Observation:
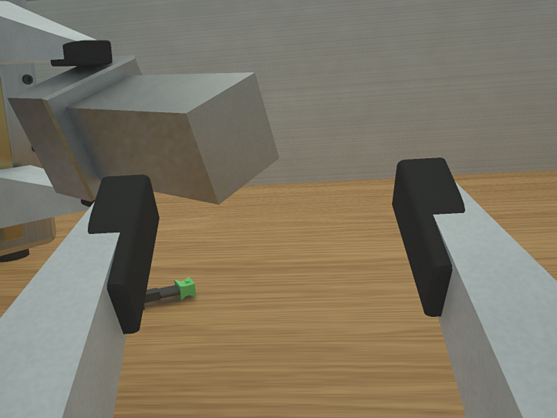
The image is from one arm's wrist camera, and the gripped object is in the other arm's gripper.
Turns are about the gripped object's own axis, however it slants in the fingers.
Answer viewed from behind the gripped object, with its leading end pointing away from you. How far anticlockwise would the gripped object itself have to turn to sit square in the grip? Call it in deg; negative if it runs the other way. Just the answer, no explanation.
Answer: +20

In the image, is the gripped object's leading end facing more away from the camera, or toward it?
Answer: toward

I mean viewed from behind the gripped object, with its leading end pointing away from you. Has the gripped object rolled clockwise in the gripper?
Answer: yes
